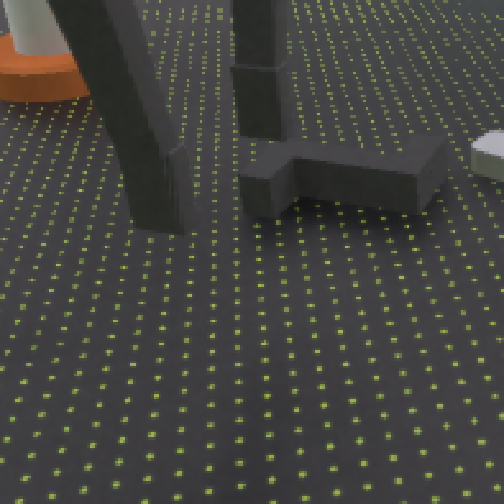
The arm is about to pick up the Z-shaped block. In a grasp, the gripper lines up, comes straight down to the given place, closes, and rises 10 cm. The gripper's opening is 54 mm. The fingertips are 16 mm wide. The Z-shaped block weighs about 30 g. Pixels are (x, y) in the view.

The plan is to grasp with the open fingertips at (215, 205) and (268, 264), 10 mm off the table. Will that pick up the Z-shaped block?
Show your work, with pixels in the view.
Way in: clear.
Between the pads: nothing. They close 6 mm to the side of it.
Answer: No.
